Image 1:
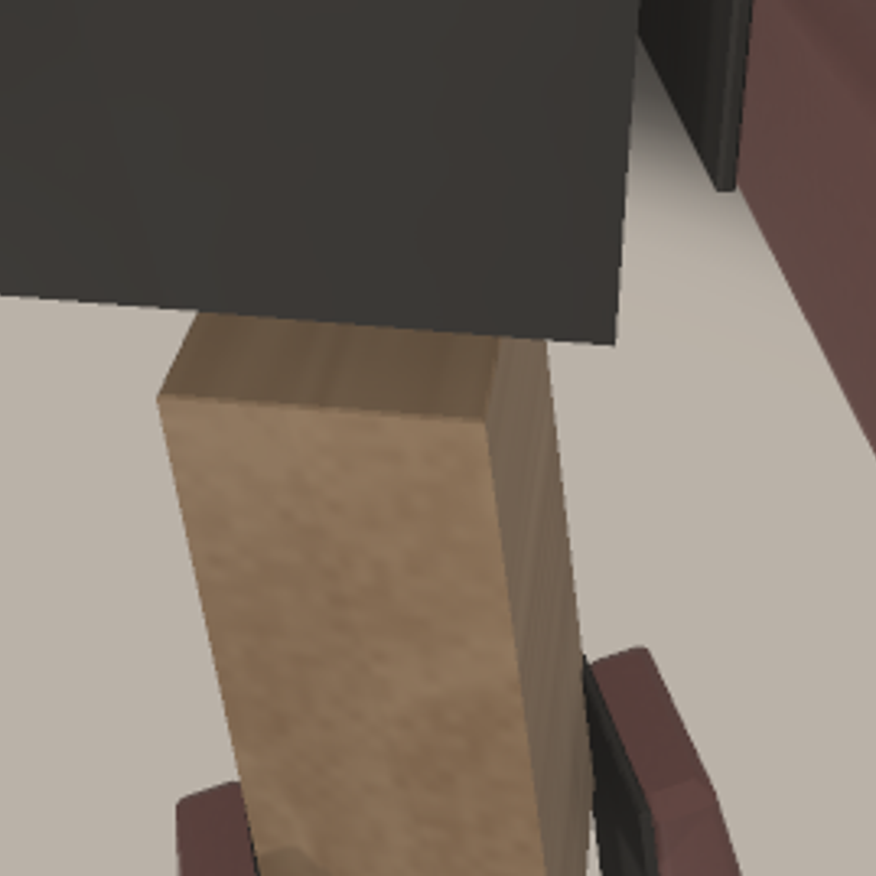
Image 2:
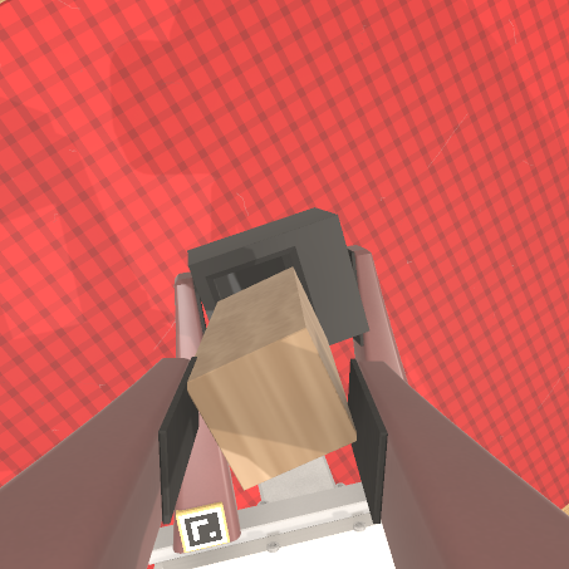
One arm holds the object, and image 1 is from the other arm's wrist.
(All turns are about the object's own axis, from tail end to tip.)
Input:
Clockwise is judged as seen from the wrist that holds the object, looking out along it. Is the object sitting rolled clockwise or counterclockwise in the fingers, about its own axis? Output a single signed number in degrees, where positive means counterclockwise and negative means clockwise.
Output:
27

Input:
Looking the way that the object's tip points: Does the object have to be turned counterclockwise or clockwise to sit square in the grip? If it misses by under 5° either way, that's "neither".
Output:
Clockwise

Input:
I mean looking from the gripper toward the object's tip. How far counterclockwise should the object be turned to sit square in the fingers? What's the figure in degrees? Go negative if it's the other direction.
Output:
-27

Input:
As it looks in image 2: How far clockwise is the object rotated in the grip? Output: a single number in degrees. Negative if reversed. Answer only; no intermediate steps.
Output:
-27
